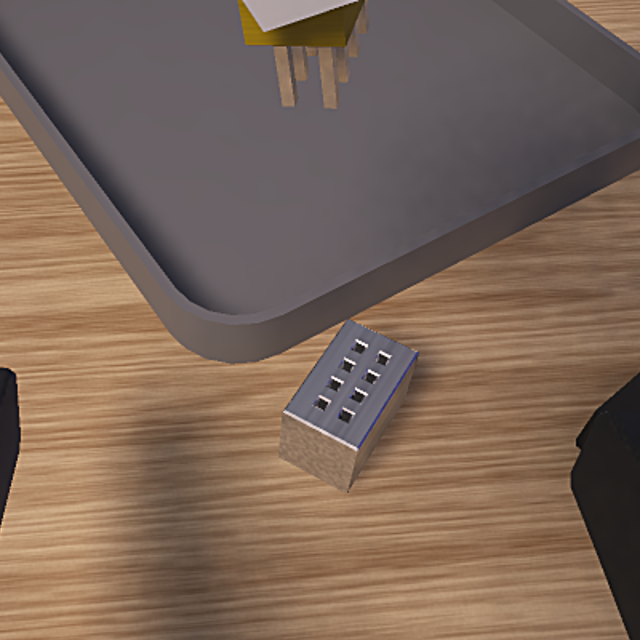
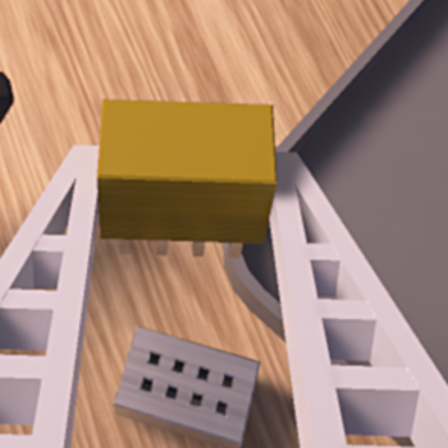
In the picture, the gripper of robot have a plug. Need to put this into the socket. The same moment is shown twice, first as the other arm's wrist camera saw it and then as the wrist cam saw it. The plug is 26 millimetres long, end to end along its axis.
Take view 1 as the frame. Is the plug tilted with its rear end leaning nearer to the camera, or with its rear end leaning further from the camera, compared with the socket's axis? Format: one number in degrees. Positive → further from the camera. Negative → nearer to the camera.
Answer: 2

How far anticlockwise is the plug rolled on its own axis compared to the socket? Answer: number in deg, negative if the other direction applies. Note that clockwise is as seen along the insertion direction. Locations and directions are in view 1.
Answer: 14

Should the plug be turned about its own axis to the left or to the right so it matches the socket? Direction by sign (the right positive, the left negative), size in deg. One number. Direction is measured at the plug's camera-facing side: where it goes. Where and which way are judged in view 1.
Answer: -14

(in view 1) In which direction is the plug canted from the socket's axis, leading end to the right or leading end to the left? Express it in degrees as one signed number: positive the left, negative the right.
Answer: -11

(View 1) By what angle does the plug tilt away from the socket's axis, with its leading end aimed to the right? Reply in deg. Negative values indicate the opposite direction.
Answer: 11

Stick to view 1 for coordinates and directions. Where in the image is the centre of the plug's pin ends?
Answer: (327, 65)

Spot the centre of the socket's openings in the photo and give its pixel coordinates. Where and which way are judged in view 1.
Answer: (352, 380)

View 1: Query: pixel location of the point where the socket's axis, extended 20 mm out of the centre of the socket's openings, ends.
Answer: (366, 315)

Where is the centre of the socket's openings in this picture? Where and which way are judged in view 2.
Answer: (187, 382)

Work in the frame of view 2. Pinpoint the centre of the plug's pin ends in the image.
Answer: (180, 234)

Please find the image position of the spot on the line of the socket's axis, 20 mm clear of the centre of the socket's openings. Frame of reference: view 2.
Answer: (190, 367)

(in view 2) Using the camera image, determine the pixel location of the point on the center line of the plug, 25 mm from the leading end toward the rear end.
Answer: (187, 141)

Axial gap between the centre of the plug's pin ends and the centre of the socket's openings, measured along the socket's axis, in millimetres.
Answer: 69 mm

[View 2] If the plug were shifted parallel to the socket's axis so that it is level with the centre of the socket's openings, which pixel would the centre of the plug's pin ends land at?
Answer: (173, 325)

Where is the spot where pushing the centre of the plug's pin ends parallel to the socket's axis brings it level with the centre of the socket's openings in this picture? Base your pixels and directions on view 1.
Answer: (293, 379)
